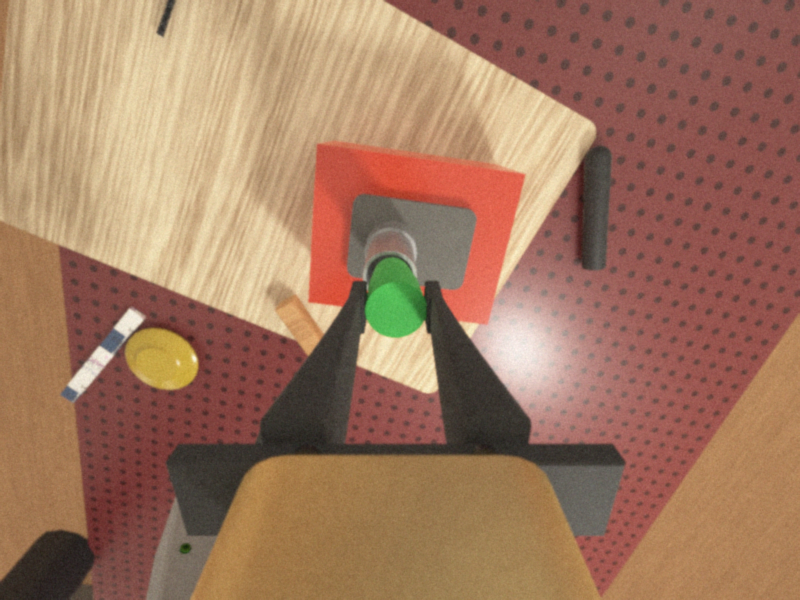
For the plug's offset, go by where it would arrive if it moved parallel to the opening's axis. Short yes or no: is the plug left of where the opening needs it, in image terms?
No
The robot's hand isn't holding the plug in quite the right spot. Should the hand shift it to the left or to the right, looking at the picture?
It should shift it to the left.
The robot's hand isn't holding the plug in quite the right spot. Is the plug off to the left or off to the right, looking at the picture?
It's off to the right.
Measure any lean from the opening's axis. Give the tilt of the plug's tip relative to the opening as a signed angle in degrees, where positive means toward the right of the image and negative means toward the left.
-3°
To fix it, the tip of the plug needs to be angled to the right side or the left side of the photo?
It needs to be angled to the right side.
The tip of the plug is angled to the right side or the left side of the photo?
It is angled to the left side.
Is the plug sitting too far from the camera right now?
No
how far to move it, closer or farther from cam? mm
farther, 2.7 mm
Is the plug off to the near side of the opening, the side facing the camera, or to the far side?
near
